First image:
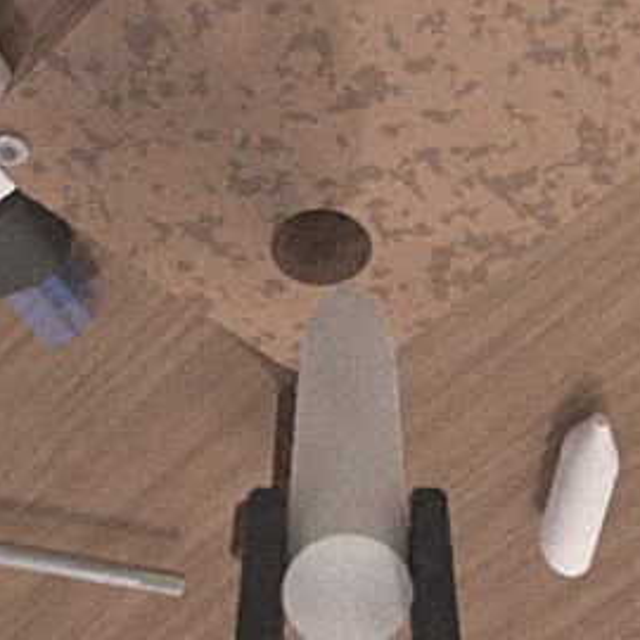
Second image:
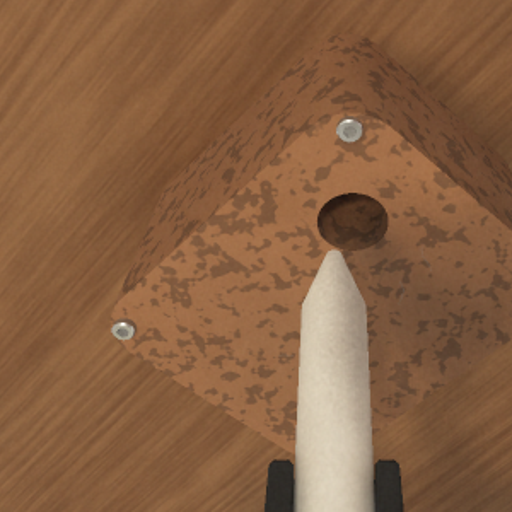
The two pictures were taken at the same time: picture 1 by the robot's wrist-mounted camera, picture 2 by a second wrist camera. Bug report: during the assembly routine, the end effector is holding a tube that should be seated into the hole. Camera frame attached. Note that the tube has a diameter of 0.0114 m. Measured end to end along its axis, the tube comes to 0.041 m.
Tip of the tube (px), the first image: (347, 289)
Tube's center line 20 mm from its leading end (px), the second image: (334, 367)

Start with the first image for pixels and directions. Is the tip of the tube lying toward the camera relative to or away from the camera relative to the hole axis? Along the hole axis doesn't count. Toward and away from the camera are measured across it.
Toward

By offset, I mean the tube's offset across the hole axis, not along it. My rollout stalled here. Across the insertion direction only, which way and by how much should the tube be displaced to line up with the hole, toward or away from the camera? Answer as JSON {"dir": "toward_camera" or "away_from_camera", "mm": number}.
{"dir": "away_from_camera", "mm": 1.0}

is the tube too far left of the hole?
no

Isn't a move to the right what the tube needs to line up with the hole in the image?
No
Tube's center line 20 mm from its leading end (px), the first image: (347, 407)
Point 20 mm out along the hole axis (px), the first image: (316, 385)
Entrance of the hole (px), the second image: (352, 222)
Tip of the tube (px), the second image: (333, 254)

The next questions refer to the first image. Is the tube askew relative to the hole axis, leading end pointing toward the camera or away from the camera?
Away

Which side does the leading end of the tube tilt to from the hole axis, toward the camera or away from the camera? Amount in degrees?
Away, 15 deg
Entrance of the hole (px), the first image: (320, 248)
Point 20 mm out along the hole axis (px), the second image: (356, 304)
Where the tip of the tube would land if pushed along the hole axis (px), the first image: (347, 243)
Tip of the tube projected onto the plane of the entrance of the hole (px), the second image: (333, 226)
